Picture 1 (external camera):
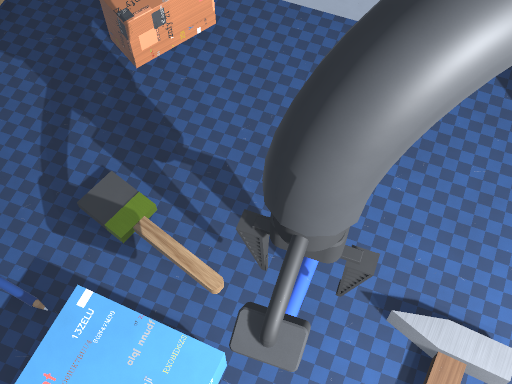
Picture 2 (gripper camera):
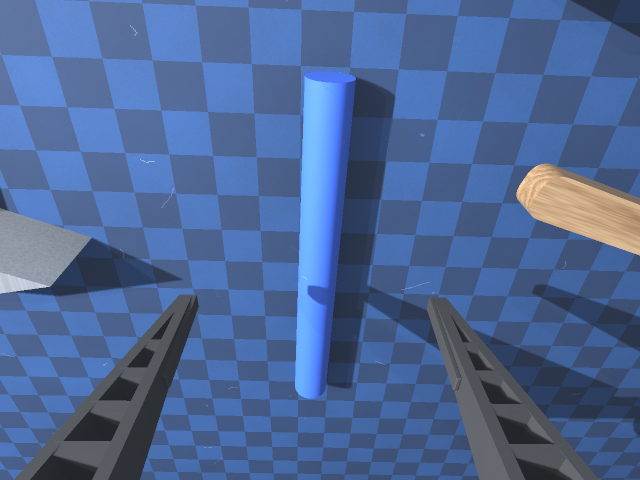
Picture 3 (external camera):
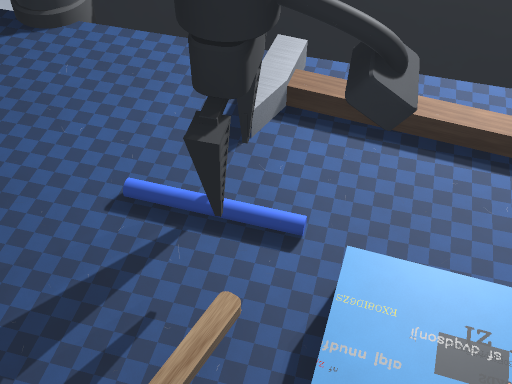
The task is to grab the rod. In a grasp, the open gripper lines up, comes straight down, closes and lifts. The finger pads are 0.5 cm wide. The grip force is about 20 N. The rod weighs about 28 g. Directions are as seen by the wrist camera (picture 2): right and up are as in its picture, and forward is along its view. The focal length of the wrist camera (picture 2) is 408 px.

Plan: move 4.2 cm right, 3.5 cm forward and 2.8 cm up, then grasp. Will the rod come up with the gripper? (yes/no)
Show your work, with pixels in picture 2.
Open fingertips: (329, 216) and (509, 218)
Their height above the table: 0.2 cm
Way in: a finger hits the rod at (320, 239).
Answer: no

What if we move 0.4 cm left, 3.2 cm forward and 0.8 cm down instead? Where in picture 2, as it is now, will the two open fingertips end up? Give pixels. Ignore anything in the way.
(213, 307) and (396, 309)

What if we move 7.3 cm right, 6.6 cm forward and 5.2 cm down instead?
(393, 389) and (544, 390)
